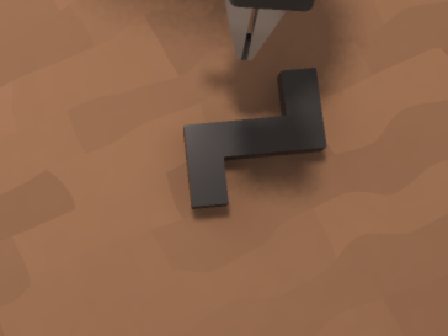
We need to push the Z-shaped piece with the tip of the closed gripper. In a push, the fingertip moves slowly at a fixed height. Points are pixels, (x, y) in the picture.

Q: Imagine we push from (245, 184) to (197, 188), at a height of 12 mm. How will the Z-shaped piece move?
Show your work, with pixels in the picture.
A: In the picture, it goes mostly left.
The center of mass is at (253, 138).
The push's line passes below the center of mass.
Pushing left, below the center of mass, turns it clockwise.
Answer: It slides, and turns clockwise by about 10° (seen from above).
